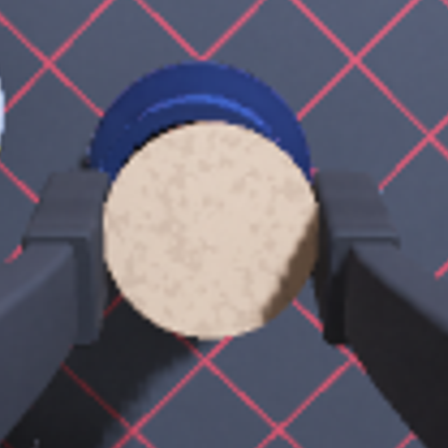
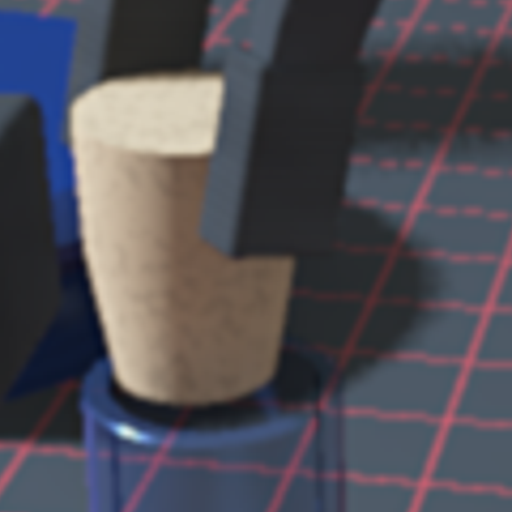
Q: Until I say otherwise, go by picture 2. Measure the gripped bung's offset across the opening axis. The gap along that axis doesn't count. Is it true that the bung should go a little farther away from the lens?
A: No
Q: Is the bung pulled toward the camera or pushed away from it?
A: pushed
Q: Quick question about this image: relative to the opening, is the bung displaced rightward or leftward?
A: It's displaced leftward.
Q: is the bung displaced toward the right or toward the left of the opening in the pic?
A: toward the left
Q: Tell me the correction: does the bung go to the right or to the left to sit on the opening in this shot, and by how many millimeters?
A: To the right, 2.0 millimeters
